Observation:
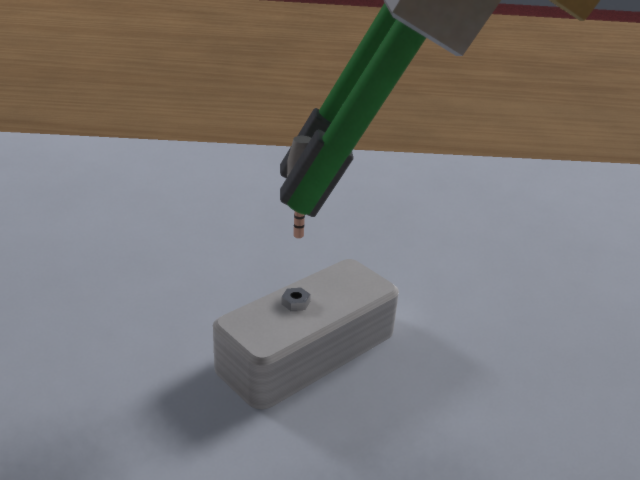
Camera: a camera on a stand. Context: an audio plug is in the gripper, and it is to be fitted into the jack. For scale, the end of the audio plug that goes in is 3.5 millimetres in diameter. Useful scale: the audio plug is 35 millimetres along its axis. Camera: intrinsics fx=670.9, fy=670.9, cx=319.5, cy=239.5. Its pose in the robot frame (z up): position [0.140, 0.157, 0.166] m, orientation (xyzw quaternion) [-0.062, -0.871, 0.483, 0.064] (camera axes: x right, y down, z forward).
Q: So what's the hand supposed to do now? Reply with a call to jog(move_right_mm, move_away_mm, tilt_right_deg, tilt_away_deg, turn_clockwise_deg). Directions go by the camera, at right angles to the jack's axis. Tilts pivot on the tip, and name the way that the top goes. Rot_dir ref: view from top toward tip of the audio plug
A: jog(0.0, -0.3, 0, 0, 0)

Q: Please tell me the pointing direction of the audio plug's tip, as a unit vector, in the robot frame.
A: [0.00, 0.00, -1.00]

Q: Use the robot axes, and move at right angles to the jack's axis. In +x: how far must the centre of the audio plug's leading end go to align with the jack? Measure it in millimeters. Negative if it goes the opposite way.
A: 0.0

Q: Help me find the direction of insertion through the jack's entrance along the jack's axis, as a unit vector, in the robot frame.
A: [0.00, 0.00, -1.00]

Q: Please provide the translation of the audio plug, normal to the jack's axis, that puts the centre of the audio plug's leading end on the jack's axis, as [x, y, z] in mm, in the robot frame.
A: [0.0, 0.3, 0.0]

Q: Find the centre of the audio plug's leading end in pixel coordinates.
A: (298, 236)

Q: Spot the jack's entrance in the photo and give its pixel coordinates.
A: (296, 295)

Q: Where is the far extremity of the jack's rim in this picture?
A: (296, 291)

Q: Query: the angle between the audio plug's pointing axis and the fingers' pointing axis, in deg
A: 27

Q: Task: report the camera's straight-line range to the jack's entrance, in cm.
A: 23.8 cm

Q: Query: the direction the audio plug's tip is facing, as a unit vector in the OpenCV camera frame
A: [-0.05, 0.85, 0.52]

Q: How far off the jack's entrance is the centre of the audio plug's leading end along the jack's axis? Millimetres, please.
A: 24.2 mm

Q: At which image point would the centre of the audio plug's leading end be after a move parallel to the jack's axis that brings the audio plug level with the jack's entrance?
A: (296, 294)

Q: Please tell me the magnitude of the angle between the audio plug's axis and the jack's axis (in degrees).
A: 0
